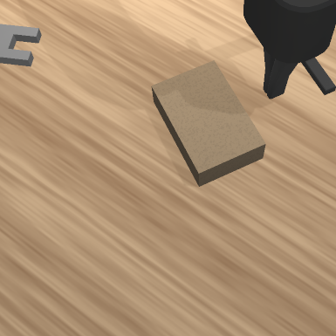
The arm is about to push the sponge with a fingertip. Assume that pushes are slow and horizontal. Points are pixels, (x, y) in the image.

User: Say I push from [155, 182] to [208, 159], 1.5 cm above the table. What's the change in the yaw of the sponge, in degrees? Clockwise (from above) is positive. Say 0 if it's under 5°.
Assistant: -17

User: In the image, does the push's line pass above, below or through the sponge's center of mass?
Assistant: Below it

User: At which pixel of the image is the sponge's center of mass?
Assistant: [206, 121]

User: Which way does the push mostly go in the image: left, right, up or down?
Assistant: right
